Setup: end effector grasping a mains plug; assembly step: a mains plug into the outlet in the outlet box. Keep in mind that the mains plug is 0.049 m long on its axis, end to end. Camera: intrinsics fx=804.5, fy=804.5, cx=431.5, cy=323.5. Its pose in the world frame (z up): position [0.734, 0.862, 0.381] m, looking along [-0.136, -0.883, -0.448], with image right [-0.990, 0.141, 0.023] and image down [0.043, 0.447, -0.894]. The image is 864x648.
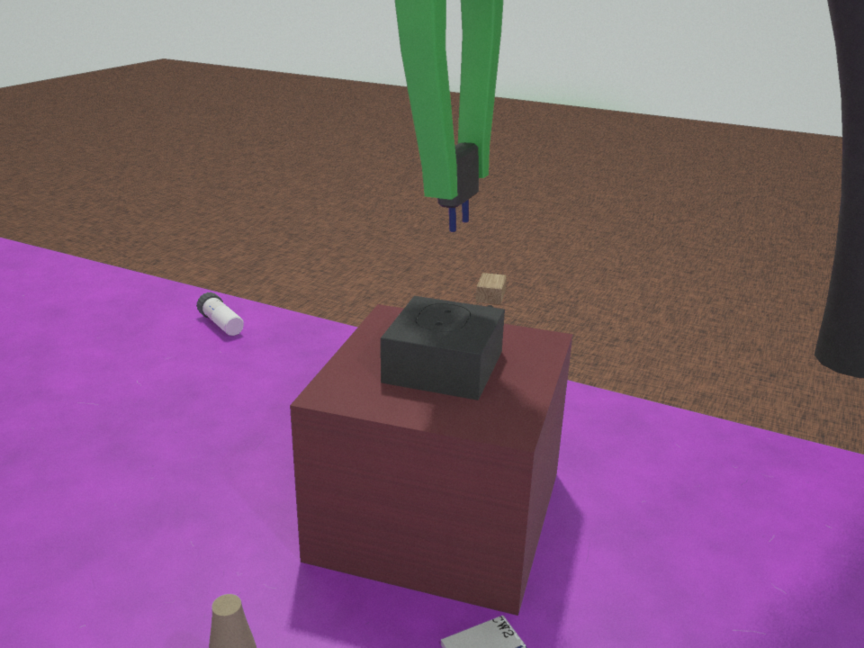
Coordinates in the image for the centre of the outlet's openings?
(443, 317)

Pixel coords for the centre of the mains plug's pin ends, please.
(459, 226)

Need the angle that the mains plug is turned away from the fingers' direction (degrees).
0°

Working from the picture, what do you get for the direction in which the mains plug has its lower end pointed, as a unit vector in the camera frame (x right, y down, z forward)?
[0.04, 0.90, 0.43]

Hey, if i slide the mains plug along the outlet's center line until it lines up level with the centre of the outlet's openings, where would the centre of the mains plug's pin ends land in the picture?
(456, 309)

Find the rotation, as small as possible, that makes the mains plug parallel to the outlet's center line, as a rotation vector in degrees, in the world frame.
[-1, -3, 0]

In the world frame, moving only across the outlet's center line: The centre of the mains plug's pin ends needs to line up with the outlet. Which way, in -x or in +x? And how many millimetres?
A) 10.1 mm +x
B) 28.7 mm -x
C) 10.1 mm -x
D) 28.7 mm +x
A

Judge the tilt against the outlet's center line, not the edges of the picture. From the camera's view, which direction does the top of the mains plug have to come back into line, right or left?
Right

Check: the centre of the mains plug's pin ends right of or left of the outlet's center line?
Right

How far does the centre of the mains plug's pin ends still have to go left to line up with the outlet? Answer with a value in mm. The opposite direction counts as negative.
8.0

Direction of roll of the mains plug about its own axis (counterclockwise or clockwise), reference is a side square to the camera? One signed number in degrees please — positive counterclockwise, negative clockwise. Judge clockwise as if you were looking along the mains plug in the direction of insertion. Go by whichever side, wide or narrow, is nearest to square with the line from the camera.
-25

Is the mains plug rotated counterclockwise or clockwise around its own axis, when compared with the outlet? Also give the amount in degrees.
Clockwise, 9°

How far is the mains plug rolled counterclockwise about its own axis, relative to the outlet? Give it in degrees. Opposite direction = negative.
-9

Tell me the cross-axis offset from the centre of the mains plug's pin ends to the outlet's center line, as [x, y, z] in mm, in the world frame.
[10.1, 11.1, 0.0]

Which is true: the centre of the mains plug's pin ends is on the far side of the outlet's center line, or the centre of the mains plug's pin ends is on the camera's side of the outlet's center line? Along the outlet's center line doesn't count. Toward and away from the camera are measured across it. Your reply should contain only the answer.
Far side

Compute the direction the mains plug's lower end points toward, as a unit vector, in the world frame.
[-0.06, 0.02, -1.00]
